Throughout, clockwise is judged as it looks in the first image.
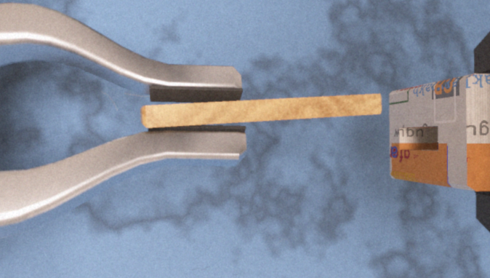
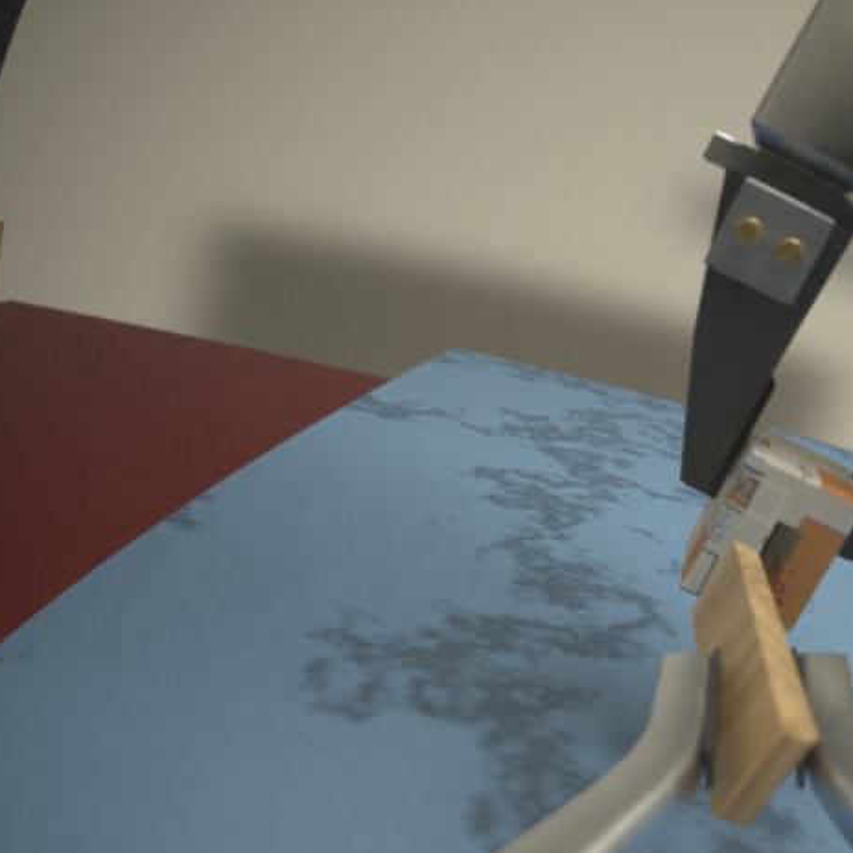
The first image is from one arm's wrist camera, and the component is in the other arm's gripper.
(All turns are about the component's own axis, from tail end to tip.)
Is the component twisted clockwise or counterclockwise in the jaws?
clockwise
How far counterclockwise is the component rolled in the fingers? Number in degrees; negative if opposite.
-32
